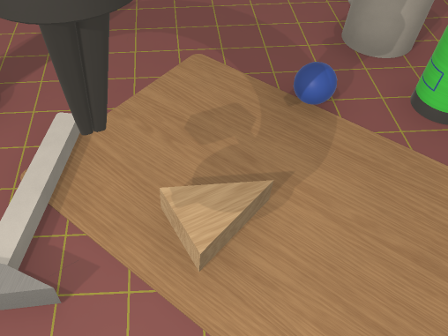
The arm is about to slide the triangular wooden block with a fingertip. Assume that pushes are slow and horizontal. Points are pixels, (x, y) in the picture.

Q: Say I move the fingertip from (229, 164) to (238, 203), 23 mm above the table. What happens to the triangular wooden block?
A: It slides, and turns clockwise by about 30° (seen from above).
